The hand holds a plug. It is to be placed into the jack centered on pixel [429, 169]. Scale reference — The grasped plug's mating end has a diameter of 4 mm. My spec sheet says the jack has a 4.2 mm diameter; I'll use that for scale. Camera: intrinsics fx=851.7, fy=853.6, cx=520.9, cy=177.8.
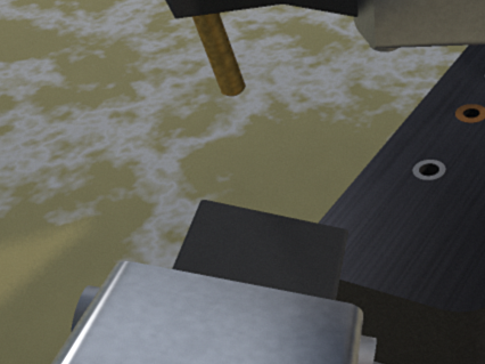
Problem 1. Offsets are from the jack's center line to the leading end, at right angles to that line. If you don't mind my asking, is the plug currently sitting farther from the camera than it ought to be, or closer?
closer
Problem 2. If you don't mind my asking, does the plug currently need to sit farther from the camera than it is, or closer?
farther
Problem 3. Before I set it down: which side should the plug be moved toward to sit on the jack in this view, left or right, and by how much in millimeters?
Right, 32.0 millimeters
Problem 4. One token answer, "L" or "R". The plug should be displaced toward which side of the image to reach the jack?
R
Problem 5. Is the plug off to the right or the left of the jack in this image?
The left
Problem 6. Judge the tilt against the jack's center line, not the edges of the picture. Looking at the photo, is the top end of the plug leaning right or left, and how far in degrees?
Left, 6.2°
